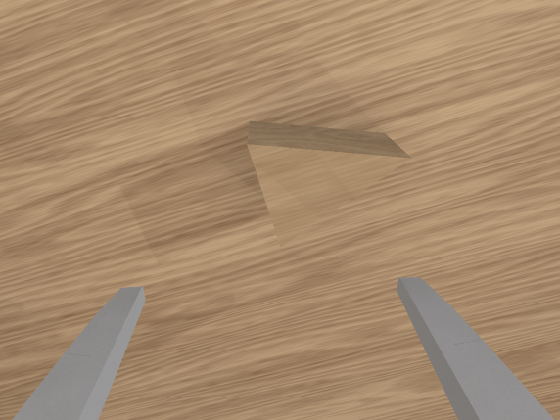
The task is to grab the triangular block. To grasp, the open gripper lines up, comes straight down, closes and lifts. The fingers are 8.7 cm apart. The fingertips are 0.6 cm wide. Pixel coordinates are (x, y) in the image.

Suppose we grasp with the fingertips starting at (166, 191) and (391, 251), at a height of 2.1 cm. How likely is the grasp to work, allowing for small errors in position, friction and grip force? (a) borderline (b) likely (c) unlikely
a
